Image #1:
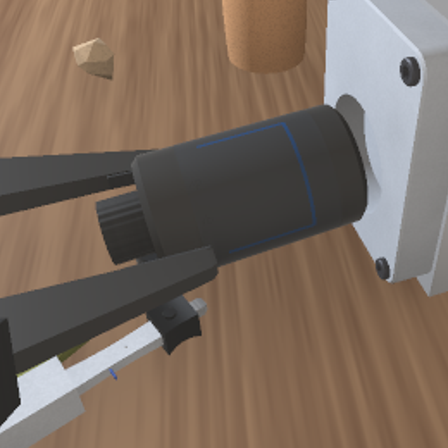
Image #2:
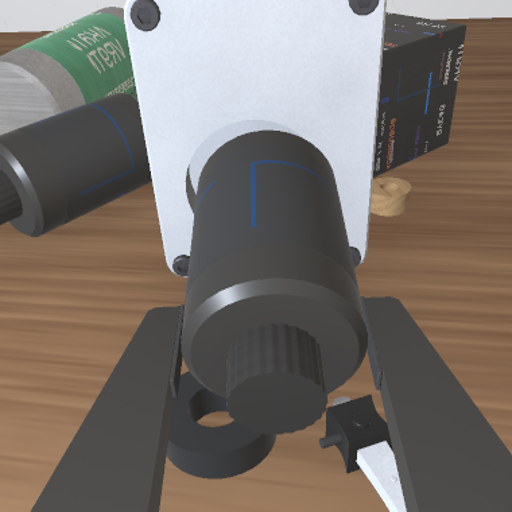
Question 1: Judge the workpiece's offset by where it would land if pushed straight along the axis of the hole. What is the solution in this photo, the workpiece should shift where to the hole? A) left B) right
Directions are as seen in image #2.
A
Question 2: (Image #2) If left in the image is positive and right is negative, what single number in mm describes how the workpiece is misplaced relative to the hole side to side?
-3.3 mm
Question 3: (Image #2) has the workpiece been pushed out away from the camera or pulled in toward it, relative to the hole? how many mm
pulled in toward the camera, 1.2 mm
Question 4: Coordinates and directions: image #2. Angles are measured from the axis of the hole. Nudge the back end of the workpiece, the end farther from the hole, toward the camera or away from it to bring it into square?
Toward the camera
